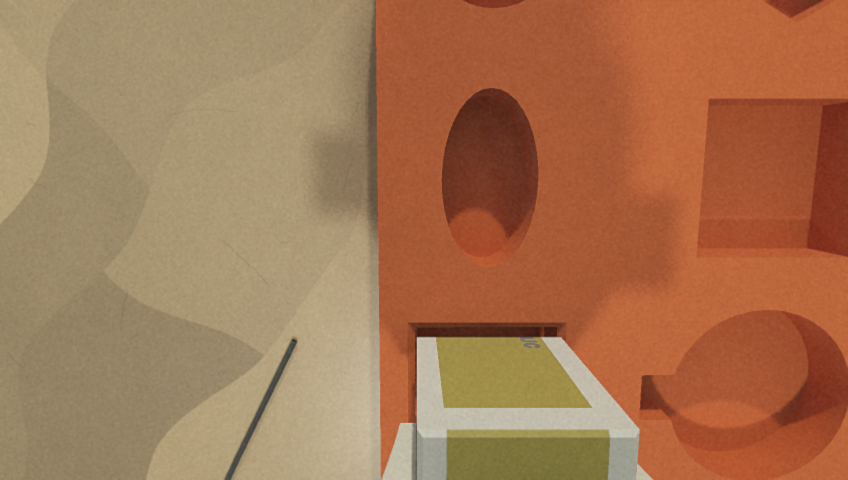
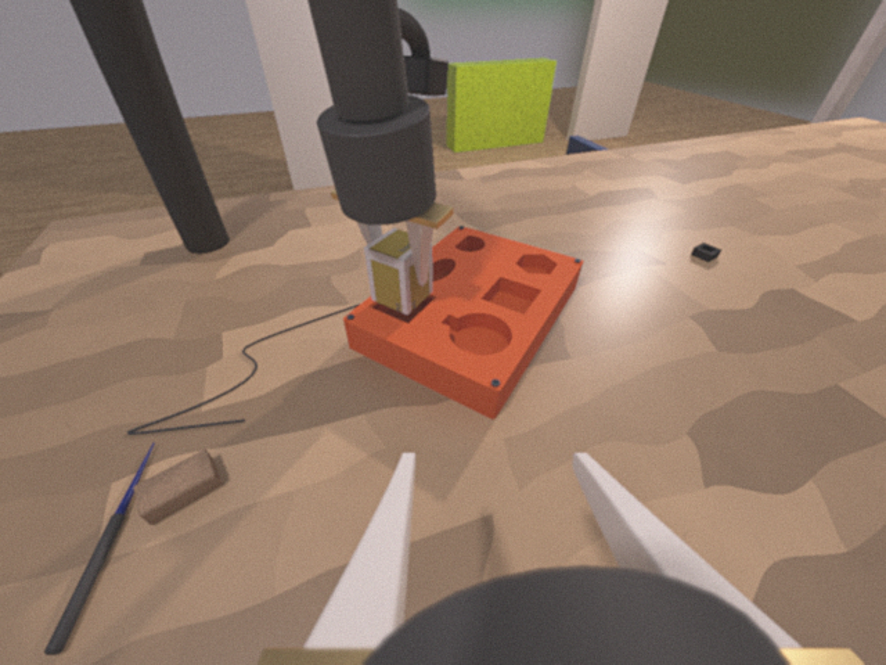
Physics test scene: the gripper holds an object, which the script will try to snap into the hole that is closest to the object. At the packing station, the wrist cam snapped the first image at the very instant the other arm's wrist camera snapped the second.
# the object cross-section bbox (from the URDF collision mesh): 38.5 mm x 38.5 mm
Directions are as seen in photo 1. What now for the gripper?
It's lined up and straight, so push it straight in.
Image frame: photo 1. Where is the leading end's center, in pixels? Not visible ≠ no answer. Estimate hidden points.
x=487, y=404
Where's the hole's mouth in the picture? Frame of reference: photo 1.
x=485, y=397
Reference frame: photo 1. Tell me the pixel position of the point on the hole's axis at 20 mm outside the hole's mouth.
x=496, y=431
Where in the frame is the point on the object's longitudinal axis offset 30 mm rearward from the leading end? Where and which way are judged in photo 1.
x=504, y=463
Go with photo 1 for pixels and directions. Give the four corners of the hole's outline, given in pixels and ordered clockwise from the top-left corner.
x=414, y=329, x=559, y=329, x=553, y=463, x=414, y=463
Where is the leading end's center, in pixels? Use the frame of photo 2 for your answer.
x=402, y=296
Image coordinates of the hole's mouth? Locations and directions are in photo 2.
x=403, y=301
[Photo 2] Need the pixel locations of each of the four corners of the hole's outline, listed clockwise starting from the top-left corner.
x=371, y=306, x=398, y=283, x=434, y=297, x=408, y=321
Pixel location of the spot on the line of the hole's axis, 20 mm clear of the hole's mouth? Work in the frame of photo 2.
x=401, y=283
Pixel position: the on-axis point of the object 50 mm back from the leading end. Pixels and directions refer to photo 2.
x=398, y=246
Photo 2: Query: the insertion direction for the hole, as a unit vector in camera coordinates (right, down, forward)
[0.00, 0.74, 0.67]
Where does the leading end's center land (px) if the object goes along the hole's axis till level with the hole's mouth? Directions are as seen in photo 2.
x=403, y=301
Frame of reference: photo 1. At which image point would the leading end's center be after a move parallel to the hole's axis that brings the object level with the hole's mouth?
x=484, y=396
